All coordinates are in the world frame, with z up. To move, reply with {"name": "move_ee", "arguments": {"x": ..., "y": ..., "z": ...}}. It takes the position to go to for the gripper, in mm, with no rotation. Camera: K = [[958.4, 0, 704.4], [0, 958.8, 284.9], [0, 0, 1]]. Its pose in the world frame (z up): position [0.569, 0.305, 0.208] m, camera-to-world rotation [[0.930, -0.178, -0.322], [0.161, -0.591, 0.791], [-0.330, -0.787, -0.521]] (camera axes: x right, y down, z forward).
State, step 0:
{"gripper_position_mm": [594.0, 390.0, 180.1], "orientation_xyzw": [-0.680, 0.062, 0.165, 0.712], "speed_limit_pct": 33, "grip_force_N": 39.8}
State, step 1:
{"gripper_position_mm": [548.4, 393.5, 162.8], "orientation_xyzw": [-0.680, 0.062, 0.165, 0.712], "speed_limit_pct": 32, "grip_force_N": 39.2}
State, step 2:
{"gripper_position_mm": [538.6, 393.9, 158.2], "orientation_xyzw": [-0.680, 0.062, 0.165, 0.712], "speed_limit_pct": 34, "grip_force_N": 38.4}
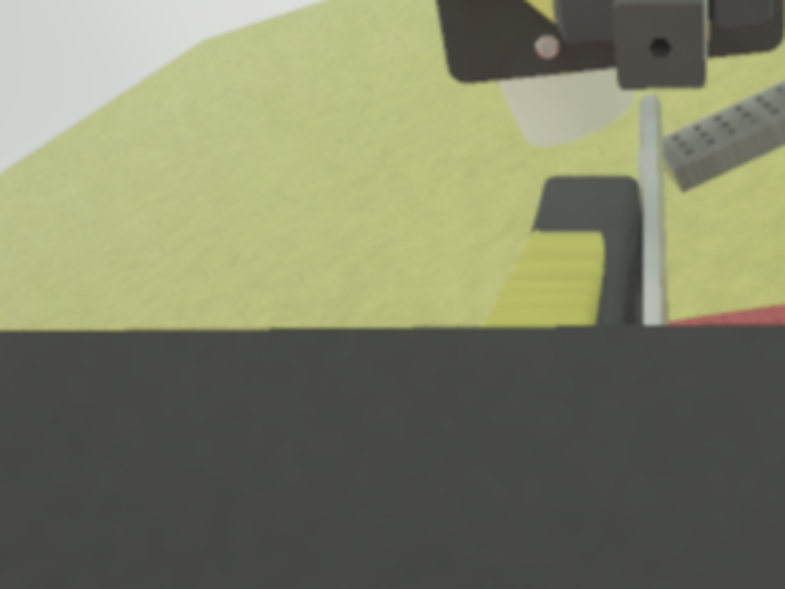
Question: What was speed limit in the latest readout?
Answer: 34%
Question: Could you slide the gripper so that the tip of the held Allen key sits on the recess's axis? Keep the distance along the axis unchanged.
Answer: {"name": "move_ee", "arguments": {"x": 538.7, "y": 393.9, "z": 158.1}}
